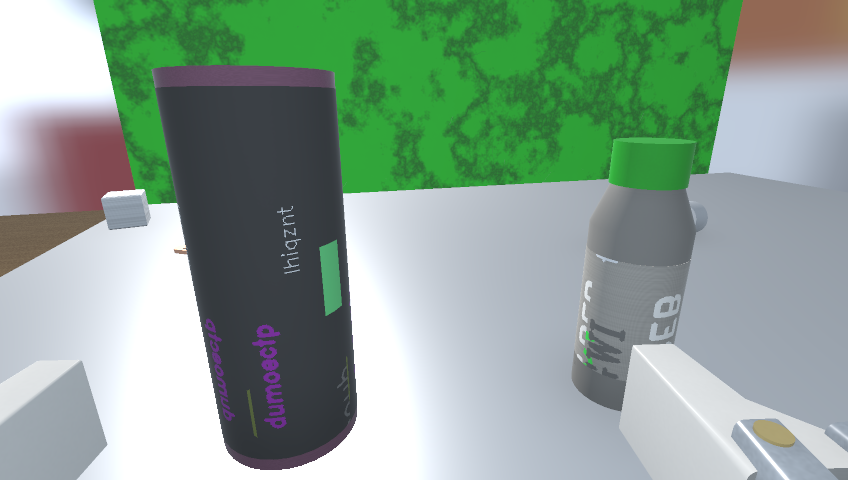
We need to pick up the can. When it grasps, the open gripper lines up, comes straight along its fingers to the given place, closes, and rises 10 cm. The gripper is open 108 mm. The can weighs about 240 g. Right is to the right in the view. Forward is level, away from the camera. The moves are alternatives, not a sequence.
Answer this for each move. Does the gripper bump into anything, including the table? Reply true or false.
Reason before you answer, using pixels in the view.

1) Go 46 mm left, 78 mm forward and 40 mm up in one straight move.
Path of the gripper's tip: (365, 396) to (258, 155)
Height above the table: 67 mm to 107 mm
Nothing is in the way.
Answer: false

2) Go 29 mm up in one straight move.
Path of the gripper's tip: (365, 396) to (357, 264)
Height above the table: 67 mm to 96 mm
Nothing is in the way.
Answer: false
